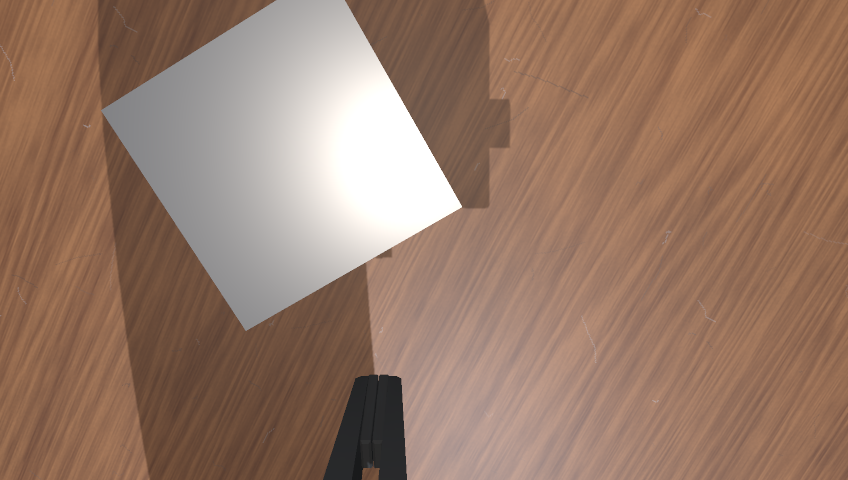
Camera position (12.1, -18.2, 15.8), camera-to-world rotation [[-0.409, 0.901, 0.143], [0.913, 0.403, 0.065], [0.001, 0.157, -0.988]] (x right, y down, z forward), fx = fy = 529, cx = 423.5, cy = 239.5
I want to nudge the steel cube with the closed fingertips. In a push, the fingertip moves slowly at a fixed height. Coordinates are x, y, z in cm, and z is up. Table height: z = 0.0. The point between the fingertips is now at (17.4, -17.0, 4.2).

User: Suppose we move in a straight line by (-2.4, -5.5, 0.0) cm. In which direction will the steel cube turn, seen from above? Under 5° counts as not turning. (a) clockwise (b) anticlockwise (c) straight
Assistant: a
